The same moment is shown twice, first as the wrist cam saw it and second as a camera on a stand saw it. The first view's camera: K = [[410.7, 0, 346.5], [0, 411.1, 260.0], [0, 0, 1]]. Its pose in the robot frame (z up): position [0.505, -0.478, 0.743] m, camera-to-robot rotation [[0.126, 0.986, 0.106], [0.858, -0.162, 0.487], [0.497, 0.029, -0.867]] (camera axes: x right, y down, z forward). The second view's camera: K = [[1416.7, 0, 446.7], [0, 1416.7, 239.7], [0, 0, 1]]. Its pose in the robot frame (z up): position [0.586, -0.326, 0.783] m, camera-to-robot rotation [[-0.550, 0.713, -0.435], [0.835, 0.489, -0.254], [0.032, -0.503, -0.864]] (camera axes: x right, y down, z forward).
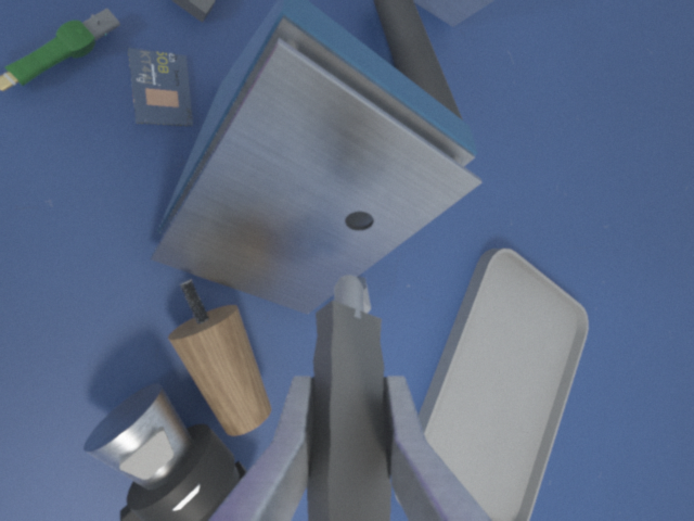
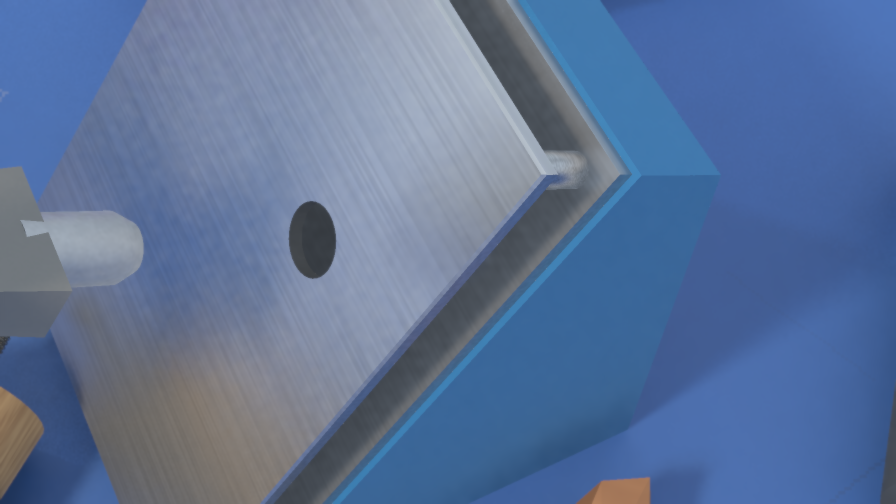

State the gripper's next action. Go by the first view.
Shift the gripped object 0.0042 m right and 0.0011 m to the near side. Then push it straight in.
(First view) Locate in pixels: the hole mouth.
(359, 221)
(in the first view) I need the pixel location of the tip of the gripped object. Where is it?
(348, 280)
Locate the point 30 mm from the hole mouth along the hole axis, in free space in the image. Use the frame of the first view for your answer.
(360, 285)
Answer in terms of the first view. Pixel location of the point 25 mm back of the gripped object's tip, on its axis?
(349, 346)
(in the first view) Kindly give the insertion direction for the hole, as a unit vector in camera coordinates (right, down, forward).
[0.00, -0.80, 0.60]
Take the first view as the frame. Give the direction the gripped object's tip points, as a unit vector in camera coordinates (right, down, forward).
[0.00, -0.80, 0.60]
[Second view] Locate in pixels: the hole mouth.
(311, 239)
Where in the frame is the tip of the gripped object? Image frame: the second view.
(129, 247)
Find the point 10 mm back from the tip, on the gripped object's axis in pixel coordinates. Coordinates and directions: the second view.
(61, 249)
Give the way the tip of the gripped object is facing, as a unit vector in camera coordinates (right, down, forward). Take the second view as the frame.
[0.73, -0.03, 0.68]
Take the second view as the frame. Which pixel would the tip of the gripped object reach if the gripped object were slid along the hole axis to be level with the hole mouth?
(293, 240)
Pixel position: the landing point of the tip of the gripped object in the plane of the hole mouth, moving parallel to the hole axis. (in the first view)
(348, 223)
